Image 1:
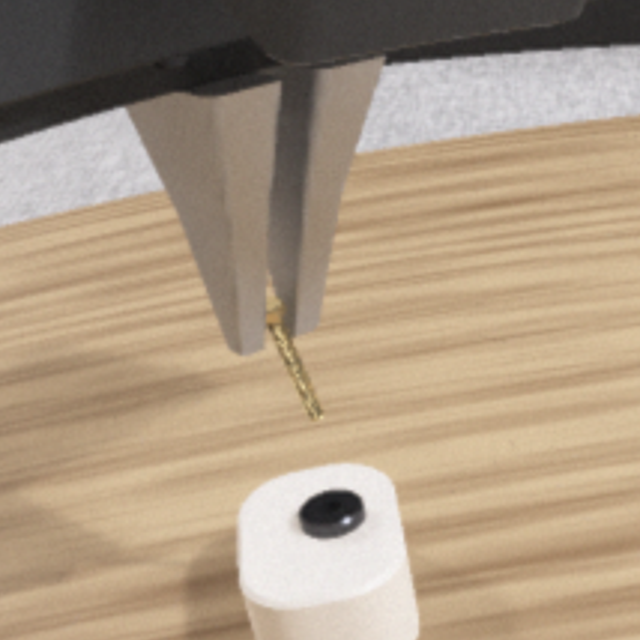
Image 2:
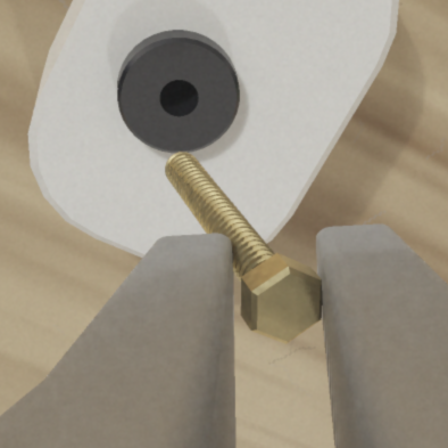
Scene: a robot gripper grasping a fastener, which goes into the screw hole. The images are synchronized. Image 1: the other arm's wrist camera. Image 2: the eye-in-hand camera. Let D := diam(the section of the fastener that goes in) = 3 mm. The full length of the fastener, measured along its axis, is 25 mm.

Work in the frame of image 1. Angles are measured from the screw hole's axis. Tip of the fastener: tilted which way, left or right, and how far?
10° to the right
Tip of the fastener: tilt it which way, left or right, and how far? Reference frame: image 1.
10° to the left
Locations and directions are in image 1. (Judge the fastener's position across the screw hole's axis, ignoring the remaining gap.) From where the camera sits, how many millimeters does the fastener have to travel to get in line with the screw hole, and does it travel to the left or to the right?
1.0 mm, to the left
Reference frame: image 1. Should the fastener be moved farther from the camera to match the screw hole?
Yes
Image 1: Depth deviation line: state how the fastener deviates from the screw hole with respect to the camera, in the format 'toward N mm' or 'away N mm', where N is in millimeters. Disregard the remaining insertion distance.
toward 0.8 mm
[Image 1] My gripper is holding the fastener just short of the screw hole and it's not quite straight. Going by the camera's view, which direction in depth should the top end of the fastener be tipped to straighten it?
Away from the camera
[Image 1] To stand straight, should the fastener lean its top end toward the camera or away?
away
